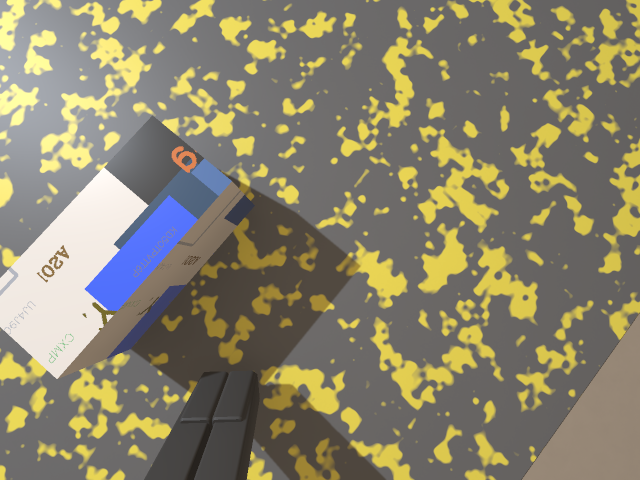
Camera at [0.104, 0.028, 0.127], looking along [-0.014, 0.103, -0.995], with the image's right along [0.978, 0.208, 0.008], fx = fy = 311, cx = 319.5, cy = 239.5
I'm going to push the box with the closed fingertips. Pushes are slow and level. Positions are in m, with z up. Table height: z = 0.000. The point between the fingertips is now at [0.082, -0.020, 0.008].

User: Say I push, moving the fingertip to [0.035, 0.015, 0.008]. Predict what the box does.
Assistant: It slides, and turns clockwise by about 35° (seen from above).
